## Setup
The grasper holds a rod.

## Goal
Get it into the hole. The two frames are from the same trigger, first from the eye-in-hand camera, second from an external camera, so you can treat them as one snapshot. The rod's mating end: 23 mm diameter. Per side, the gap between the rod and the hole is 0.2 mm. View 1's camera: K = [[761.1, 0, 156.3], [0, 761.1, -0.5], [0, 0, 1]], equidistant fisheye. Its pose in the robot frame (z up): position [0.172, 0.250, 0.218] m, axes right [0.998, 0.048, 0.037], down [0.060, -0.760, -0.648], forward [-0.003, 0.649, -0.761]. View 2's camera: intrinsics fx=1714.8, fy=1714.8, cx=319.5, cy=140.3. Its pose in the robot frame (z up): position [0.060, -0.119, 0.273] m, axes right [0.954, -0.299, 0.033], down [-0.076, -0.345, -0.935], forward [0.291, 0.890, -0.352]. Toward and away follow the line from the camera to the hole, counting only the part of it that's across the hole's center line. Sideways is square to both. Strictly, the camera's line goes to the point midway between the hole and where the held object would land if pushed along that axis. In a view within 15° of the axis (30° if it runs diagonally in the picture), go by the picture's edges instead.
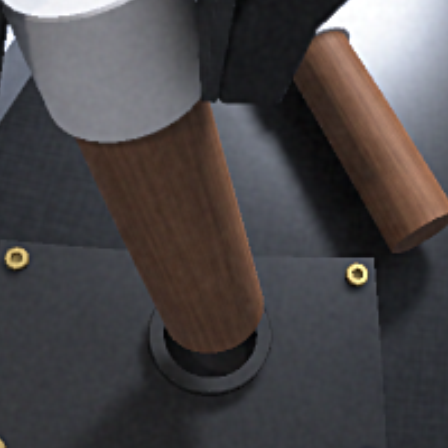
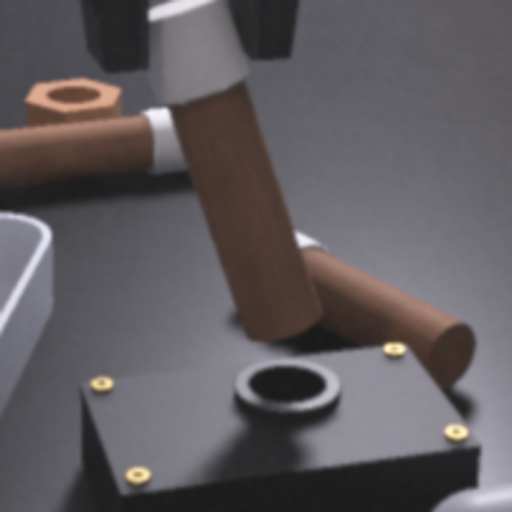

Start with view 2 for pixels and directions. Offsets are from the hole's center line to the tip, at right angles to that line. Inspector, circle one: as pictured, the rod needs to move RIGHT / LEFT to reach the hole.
Right
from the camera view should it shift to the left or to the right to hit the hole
to the right
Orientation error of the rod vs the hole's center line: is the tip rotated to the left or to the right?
right
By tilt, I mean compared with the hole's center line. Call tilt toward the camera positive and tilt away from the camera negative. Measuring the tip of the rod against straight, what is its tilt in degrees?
+7°
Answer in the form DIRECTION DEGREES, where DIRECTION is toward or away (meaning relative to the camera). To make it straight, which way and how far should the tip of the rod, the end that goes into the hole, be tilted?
away 7
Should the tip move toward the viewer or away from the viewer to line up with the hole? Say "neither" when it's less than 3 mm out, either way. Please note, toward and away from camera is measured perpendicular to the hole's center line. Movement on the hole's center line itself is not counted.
neither
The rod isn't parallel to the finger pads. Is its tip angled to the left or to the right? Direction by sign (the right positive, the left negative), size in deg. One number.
+16
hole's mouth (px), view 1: [210, 333]
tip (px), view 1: [213, 308]
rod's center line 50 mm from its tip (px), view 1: [161, 171]
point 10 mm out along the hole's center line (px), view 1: [214, 322]
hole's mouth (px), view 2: [287, 383]
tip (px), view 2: [284, 324]
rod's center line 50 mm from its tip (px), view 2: [229, 163]
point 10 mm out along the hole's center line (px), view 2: [288, 353]
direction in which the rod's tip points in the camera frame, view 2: [0.30, 0.93, 0.22]
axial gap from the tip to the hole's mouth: 19.0 mm
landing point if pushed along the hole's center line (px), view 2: [282, 383]
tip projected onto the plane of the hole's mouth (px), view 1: [205, 330]
